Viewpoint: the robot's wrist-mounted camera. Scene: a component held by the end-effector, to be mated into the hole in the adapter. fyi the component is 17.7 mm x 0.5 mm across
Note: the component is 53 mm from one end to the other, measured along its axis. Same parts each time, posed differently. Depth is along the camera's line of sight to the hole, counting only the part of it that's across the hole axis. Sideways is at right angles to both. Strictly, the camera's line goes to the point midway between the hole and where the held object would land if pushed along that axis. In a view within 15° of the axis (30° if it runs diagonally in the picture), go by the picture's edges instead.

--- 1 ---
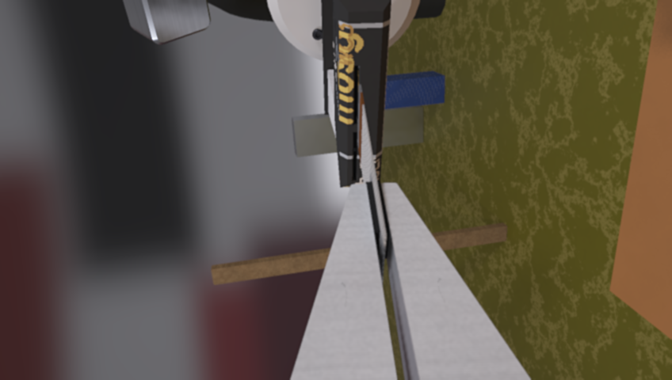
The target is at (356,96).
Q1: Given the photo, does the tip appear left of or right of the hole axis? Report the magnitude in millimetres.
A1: 0.0 mm
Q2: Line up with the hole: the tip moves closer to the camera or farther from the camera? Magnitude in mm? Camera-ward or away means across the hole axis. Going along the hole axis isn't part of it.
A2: 0.0 mm
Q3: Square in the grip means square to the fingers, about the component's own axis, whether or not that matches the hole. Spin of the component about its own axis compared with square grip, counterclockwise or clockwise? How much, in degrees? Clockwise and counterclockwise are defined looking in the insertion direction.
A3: 0.0°
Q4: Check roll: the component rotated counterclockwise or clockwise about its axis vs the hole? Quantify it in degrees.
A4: 0.0°
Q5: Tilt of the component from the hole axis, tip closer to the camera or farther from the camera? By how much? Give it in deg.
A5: 0.0°

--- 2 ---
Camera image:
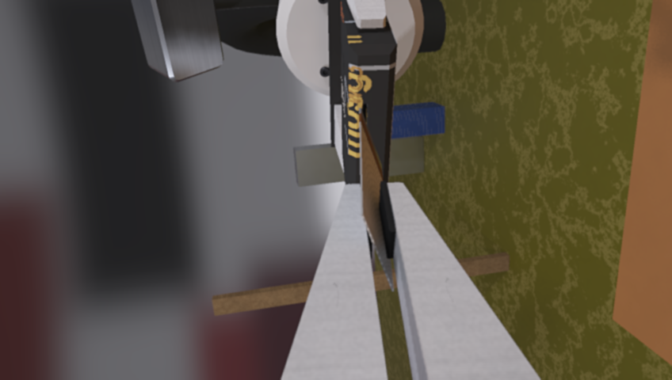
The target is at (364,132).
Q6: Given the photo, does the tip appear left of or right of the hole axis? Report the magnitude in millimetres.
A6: Right, 1.3 mm
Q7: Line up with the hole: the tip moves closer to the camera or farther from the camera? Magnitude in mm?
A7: Farther, 5.5 mm
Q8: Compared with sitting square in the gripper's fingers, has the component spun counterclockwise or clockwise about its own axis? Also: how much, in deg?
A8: Counterclockwise, 19.4°
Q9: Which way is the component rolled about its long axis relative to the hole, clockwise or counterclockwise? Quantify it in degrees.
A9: Counterclockwise, 19.7°
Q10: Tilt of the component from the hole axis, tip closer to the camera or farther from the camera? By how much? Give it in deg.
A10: Farther, 8.7°

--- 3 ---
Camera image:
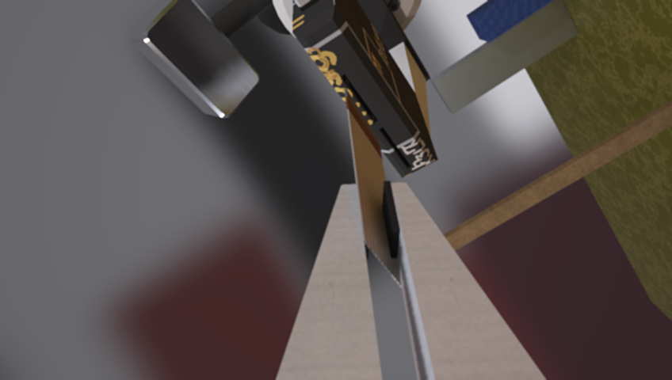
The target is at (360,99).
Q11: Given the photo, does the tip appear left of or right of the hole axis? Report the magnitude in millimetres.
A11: Left, 0.3 mm
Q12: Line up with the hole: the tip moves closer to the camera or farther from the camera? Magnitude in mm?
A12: Farther, 2.1 mm
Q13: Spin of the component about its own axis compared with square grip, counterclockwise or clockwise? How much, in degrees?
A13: Counterclockwise, 29.9°
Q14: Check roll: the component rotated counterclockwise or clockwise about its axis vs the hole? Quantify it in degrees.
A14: Clockwise, 2.7°
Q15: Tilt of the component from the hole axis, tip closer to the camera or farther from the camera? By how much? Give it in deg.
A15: Farther, 1.3°

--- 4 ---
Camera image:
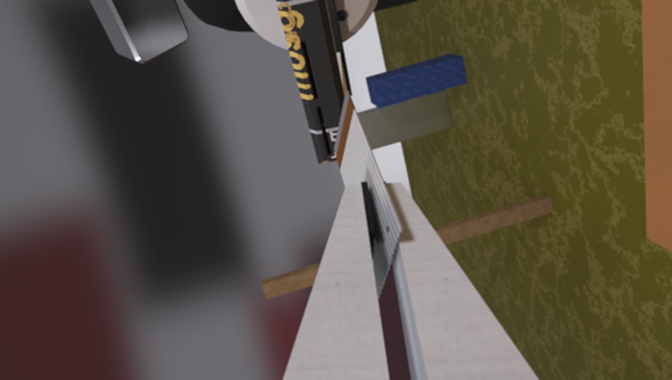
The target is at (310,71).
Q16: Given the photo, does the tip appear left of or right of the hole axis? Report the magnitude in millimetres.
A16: Right, 6.5 mm
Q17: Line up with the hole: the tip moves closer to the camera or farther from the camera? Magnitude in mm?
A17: Closer, 5.5 mm
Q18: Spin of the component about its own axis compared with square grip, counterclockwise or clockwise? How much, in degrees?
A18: Clockwise, 11.3°
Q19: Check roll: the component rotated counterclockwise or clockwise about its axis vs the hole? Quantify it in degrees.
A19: Clockwise, 21.3°
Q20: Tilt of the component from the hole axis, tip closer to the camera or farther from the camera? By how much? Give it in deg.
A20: Farther, 1.2°

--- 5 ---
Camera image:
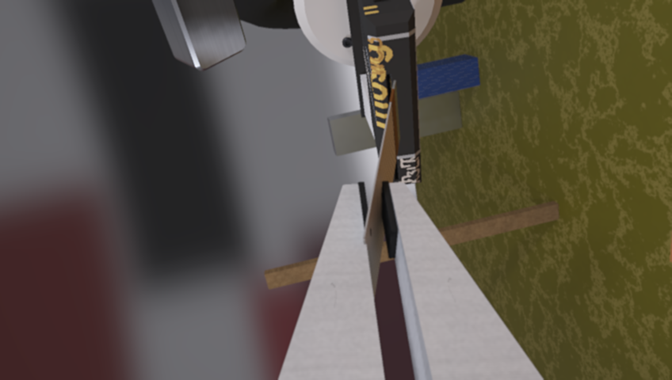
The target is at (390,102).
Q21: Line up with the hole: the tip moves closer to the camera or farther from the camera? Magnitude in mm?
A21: Farther, 7.6 mm
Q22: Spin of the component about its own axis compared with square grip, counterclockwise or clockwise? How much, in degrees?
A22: Counterclockwise, 8.0°
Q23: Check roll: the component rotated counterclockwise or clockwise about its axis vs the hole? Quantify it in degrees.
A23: Counterclockwise, 0.1°

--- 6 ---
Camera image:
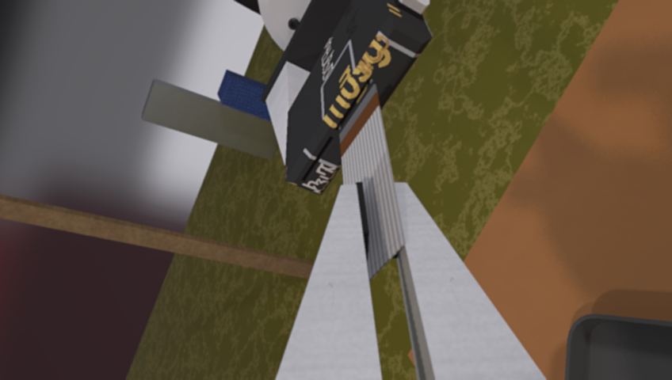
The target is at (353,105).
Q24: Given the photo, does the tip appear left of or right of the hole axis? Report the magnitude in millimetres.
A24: Right, 0.7 mm
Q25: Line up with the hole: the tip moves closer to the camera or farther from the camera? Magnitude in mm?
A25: Farther, 2.8 mm
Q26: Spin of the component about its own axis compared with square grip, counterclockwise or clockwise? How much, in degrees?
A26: Clockwise, 29.6°
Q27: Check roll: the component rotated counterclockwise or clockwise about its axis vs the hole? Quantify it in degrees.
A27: Counterclockwise, 0.4°
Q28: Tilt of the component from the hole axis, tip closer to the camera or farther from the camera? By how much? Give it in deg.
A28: Closer, 2.1°

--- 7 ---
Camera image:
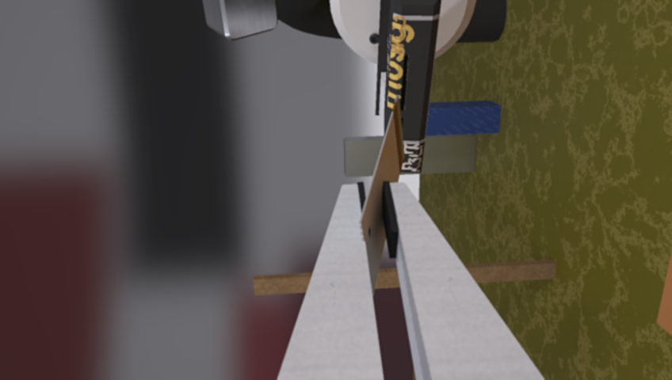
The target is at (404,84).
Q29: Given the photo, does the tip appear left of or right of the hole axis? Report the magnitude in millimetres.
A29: Left, 1.8 mm
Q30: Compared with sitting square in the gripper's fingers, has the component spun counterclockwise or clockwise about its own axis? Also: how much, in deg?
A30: Counterclockwise, 8.7°
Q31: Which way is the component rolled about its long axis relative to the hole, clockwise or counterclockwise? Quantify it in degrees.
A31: Counterclockwise, 9.4°
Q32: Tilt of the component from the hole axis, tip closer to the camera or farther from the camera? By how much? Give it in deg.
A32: Farther, 3.6°

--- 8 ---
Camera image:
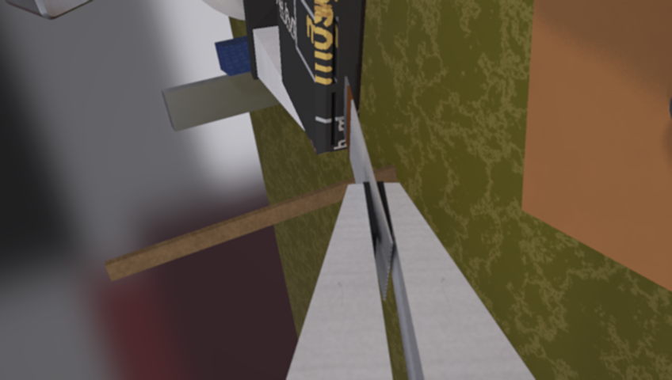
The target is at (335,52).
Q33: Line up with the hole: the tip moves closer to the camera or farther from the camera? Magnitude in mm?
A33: Closer, 11.1 mm
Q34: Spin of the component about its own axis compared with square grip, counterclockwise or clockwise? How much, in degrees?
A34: Clockwise, 0.6°
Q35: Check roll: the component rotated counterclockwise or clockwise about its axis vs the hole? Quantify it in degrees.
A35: Counterclockwise, 0.8°
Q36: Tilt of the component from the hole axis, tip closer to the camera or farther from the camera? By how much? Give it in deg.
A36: Farther, 5.3°
